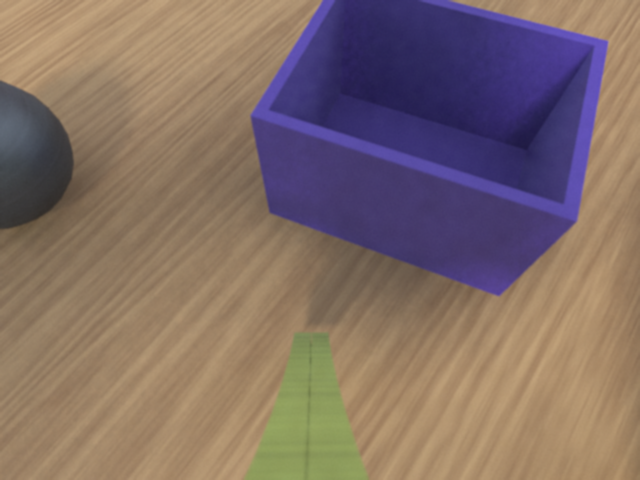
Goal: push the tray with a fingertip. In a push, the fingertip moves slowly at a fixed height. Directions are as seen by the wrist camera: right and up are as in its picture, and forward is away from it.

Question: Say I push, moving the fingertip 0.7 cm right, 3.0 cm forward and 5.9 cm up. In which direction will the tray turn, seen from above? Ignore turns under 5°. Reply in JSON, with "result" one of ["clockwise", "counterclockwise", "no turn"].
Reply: {"result": "clockwise"}

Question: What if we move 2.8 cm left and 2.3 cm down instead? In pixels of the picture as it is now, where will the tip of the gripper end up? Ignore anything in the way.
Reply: [227, 412]
